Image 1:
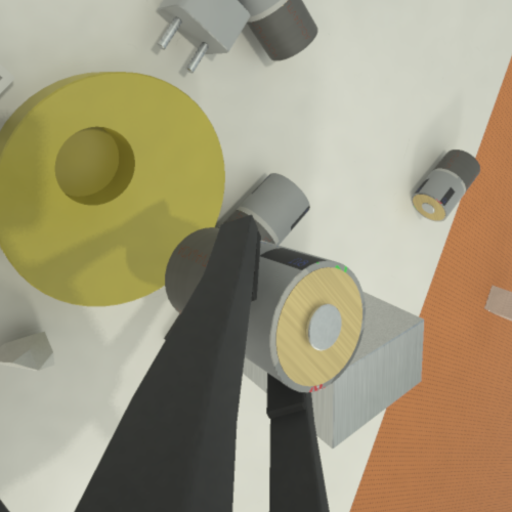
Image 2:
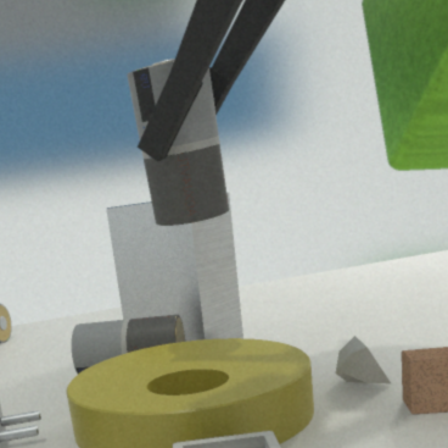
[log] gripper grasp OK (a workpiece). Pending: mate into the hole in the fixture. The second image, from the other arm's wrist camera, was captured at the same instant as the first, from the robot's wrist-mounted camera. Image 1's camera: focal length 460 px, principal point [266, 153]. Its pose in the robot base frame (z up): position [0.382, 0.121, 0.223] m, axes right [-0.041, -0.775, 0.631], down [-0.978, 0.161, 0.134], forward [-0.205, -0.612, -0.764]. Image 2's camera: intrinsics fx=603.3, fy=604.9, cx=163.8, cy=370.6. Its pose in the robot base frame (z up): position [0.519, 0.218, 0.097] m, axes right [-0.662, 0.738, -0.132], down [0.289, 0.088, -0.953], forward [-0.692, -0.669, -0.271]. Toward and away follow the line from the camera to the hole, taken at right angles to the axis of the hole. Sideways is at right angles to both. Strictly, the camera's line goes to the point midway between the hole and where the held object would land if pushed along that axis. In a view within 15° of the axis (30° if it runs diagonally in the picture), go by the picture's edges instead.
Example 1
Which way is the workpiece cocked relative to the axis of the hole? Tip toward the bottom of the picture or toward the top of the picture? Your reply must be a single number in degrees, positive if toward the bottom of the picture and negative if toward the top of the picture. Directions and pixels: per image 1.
+4
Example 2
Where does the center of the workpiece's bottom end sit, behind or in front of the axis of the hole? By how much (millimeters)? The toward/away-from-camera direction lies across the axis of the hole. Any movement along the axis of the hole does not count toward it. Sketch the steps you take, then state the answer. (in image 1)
Image 1: tip at [206, 272], hole at [97, 166]
Image 2: tip at [192, 216], hole at [187, 381]
Let g be the gap along the axis, d the offset away from image 1's camera, and s the offset downward in image 1
s ≈ 15.9 mm
In image 1 it looks 50.5 mm out along the axis: 0.36 g + 0.93 d - 0.09 s = 50.5
In image 2 it looks 71.7 mm out along the axis: 0.96 g + 0.29 d + 0.04 s = 71.7
Solving: g = 64.7 mm, d = 30.8 mm
=> Behind, 30.8 mm
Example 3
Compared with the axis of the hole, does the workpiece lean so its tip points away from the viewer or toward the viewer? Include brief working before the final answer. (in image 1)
If it were straight, the workpiece would be seen about 39° from end-on
It's seen about 32° from end-on
Its back end leans 39 - 32 = 7° toward the viewer, so its tip points away from the viewer
=> Away
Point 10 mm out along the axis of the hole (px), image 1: [105, 170]
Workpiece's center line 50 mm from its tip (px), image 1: [295, 313]
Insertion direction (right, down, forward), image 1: [-0.63, -0.13, 0.76]
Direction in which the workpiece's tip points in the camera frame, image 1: [-0.59, -0.01, 0.81]
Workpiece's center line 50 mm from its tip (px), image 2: [171, 94]
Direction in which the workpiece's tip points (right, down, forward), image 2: [0.19, 0.90, 0.39]
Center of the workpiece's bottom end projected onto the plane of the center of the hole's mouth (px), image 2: [208, 358]
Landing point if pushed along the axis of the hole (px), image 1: [133, 226]
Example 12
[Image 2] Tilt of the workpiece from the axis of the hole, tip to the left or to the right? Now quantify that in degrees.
Right, 3°
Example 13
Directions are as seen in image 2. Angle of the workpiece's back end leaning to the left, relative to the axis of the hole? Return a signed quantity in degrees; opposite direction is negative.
+3
